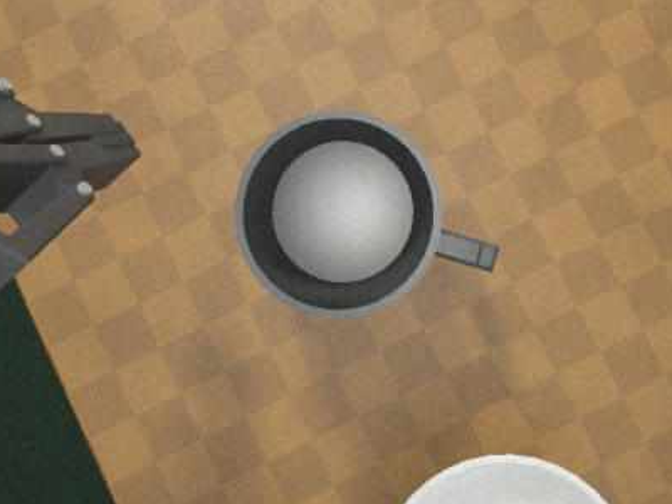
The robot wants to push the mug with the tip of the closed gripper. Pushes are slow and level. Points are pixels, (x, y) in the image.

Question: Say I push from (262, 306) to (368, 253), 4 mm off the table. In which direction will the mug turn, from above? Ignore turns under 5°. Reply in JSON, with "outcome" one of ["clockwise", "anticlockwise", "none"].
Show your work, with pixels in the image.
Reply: In the image, it goes mostly right.
The center of mass is at (352, 215).
The push's line passes below the center of mass.
Pushing right, below the center of mass, turns it counterclockwise.
Answer: {"outcome": "anticlockwise"}
